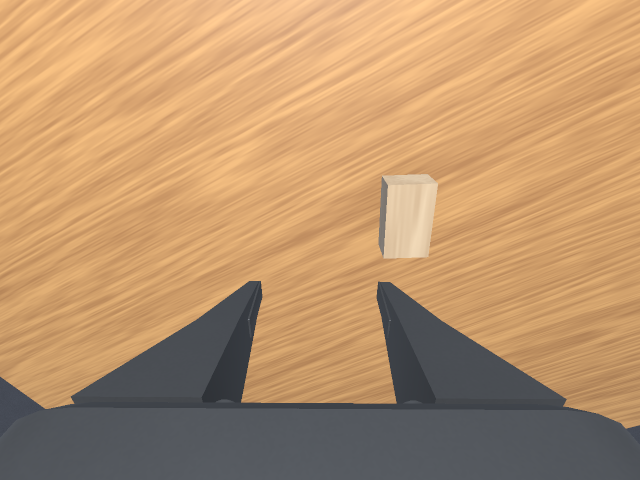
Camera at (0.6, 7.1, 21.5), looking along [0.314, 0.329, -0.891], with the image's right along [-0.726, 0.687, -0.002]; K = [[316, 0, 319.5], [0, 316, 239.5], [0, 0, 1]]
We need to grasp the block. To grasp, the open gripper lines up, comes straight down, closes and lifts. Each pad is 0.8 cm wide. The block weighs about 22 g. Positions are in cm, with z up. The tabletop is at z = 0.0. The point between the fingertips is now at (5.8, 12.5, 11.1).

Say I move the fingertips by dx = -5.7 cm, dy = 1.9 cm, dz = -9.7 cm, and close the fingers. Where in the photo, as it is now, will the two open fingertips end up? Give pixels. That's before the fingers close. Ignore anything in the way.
(369, 164) and (441, 165)

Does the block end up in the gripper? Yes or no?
No
